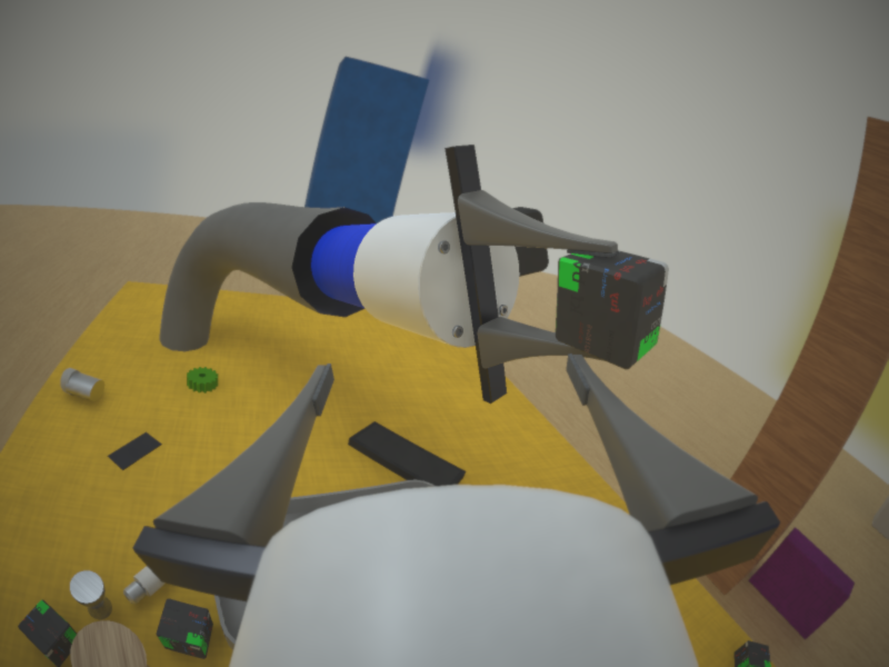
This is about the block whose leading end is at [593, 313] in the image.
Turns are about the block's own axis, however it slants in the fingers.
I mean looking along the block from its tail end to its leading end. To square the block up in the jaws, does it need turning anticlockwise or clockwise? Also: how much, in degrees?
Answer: 7° clockwise
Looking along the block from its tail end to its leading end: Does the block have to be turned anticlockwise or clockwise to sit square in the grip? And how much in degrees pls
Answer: 7° clockwise
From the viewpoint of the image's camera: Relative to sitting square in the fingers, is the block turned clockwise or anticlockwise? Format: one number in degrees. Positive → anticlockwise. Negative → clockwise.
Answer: -7
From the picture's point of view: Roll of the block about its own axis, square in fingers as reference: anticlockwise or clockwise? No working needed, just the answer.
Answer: clockwise
